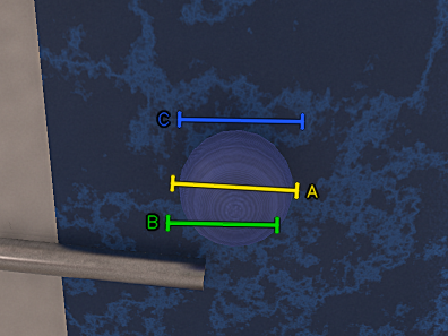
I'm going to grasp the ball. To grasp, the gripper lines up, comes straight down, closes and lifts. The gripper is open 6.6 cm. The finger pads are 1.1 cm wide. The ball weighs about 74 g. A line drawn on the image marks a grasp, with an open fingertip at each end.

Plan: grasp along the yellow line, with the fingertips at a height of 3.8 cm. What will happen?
It's held firmly, and lifts cleanly.
